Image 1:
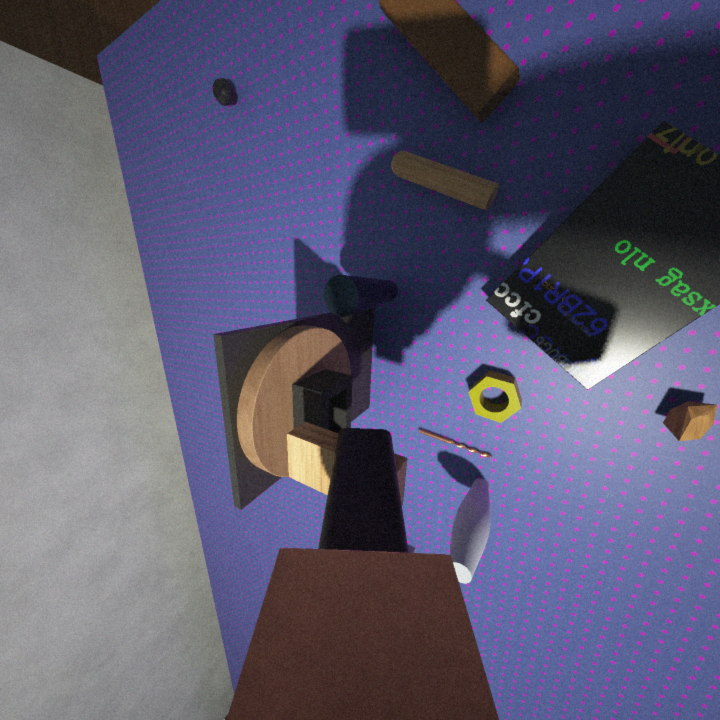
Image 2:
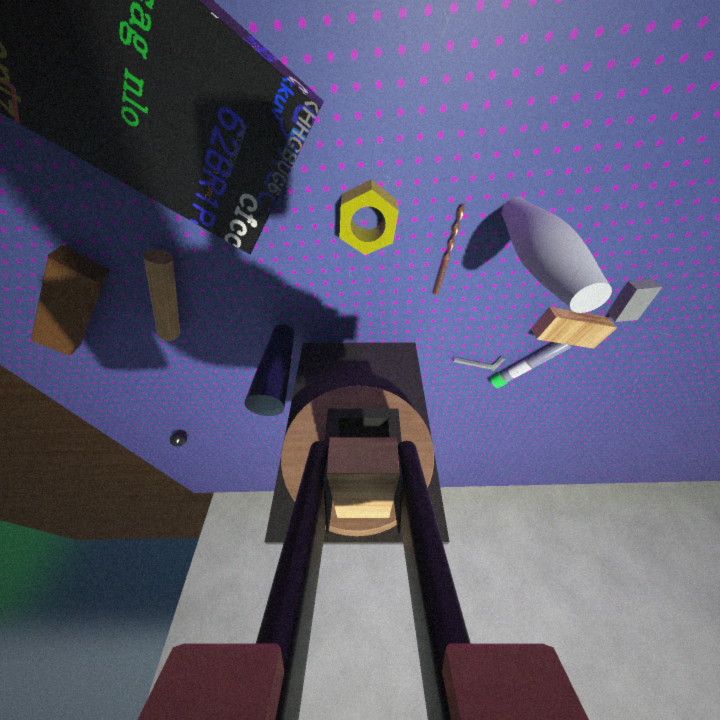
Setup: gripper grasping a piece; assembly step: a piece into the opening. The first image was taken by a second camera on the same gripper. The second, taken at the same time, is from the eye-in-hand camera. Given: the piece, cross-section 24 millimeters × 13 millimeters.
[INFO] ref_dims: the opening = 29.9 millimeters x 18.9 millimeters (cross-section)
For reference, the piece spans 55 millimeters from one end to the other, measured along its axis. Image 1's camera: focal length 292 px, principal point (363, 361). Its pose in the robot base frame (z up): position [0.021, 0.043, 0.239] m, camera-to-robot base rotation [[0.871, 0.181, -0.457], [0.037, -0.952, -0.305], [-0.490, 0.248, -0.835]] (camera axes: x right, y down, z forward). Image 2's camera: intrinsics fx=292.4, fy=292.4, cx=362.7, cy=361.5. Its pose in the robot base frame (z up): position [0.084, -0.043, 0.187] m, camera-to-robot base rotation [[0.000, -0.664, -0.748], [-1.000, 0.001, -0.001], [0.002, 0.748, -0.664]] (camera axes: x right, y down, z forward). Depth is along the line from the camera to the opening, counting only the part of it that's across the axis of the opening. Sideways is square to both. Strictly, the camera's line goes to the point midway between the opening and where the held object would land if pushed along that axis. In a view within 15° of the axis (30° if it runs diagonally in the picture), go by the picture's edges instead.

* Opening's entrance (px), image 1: (337, 416)
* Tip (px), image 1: (296, 448)
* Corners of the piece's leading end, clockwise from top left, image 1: (286, 433), (304, 421), (305, 462), (288, 476)
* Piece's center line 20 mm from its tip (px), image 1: (329, 462)
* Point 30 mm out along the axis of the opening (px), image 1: (382, 430)
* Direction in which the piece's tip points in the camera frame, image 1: [-0.87, -0.18, 0.46]
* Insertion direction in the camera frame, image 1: [-0.87, -0.18, 0.46]
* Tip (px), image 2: (363, 503)
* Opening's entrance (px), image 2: (363, 432)
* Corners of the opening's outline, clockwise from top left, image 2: (338, 418), (388, 417), (390, 447), (336, 447)
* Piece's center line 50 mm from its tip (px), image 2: (363, 460)
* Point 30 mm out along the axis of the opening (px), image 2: (363, 403)
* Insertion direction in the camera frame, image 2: [0.00, 0.66, 0.75]
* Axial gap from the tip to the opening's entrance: 1.7 mm
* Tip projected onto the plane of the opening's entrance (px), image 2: (363, 504)
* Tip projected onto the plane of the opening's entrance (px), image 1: (294, 447)
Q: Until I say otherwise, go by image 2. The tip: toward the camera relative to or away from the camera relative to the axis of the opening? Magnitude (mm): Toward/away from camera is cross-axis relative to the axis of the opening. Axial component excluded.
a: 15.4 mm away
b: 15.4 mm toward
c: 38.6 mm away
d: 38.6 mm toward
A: d
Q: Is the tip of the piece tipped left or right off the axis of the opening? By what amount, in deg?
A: 0°
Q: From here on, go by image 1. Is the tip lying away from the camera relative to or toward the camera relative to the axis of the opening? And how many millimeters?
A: Toward, 30.7 mm
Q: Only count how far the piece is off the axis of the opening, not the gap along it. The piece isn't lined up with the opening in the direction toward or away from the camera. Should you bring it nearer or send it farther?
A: Farther
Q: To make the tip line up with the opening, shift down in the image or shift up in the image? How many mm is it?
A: Up, 23.3 mm
